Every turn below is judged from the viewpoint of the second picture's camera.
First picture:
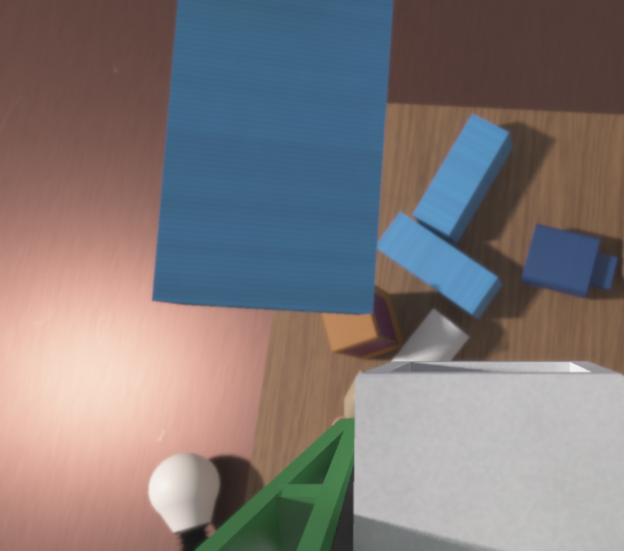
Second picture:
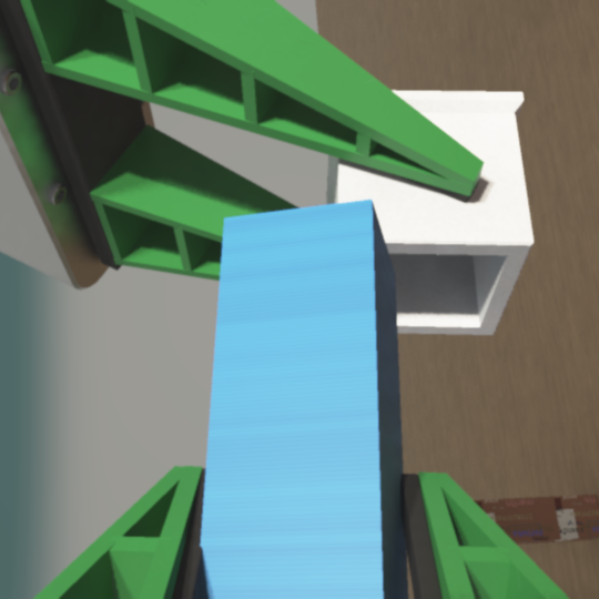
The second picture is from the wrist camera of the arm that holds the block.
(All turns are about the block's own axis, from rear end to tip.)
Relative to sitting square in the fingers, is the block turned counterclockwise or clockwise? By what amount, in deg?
counterclockwise, 14°
